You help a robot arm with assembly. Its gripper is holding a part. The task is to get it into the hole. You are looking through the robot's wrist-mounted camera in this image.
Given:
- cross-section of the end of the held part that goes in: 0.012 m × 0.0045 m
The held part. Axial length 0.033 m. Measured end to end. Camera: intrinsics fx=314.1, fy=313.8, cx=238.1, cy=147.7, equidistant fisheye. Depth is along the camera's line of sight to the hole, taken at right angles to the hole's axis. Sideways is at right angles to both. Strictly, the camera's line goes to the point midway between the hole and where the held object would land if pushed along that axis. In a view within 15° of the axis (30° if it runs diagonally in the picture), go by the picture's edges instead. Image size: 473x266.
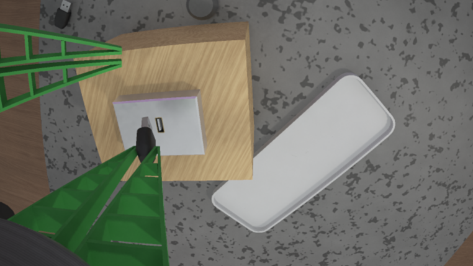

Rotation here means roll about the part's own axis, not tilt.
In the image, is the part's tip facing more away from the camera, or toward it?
Away
